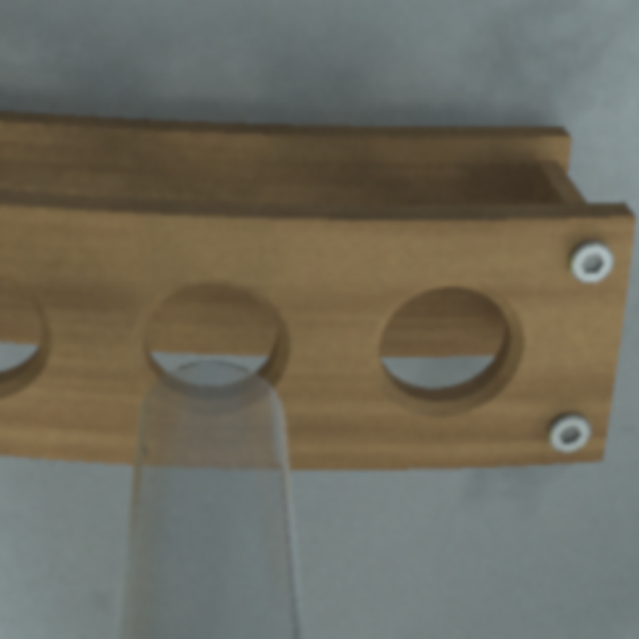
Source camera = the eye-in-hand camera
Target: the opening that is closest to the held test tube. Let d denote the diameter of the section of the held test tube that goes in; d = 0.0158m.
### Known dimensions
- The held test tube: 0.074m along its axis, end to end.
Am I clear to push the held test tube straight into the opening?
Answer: Yes. It's lined up and straight, so guide it straight in.

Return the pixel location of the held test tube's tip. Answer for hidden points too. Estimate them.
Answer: [211, 418]

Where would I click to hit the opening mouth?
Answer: [210, 348]

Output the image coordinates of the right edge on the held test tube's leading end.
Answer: [276, 418]

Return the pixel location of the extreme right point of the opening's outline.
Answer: [278, 348]

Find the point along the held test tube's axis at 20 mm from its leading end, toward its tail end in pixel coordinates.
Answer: [210, 516]

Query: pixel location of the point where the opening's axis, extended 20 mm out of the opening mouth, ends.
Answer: [209, 428]

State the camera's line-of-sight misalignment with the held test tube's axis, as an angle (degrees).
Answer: 30°

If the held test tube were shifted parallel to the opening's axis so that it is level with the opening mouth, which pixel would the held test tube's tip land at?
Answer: [212, 346]

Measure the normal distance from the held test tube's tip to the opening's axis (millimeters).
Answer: 0.4 mm
